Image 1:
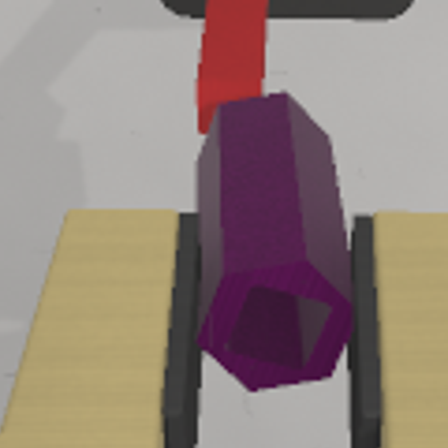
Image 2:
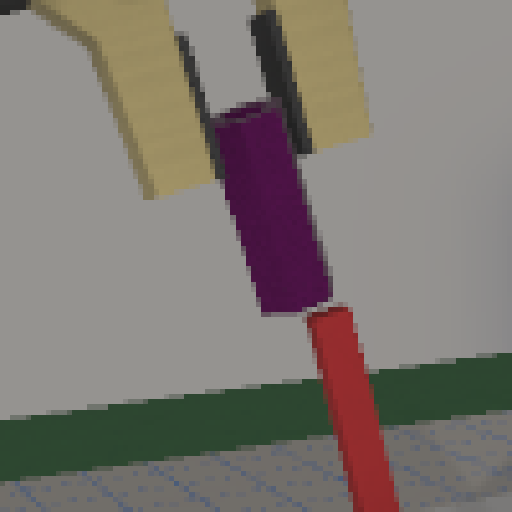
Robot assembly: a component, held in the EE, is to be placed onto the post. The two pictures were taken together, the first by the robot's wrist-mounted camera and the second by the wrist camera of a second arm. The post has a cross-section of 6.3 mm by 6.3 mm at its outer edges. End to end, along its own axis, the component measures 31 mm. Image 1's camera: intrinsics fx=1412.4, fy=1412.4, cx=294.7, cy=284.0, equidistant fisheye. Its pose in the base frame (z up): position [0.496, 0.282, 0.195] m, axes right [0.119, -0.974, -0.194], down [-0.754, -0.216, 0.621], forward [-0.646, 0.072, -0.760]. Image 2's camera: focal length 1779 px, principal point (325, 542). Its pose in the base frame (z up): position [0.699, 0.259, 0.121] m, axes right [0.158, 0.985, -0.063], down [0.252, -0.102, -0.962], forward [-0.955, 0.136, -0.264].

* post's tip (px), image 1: (229, 107)
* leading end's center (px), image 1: (263, 148)
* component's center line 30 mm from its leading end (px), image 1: (277, 319)
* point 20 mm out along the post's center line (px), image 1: (218, 230)
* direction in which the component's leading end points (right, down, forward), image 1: [-0.06, -0.54, 0.84]
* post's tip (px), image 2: (327, 312)
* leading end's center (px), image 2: (298, 301)
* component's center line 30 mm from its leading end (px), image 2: (245, 120)
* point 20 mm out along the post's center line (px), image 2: (296, 188)
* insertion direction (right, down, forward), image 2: [0.24, 0.92, 0.30]
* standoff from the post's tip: 2.4 mm
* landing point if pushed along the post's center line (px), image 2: (302, 315)
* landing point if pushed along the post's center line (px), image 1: (263, 134)

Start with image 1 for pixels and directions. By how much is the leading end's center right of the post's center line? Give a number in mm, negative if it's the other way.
3.6

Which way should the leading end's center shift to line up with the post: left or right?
left

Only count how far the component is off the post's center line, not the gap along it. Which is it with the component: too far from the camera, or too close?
Too far from the camera, 2.9 mm.

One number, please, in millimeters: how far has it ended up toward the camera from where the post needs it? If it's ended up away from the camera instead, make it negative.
-2.9 mm

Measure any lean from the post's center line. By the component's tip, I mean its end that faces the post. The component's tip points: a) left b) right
a

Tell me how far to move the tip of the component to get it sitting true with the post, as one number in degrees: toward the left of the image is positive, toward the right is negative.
-3°

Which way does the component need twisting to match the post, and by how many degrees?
Counterclockwise, 20°

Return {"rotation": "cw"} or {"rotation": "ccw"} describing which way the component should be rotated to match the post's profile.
{"rotation": "ccw"}

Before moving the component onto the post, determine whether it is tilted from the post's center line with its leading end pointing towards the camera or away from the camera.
away
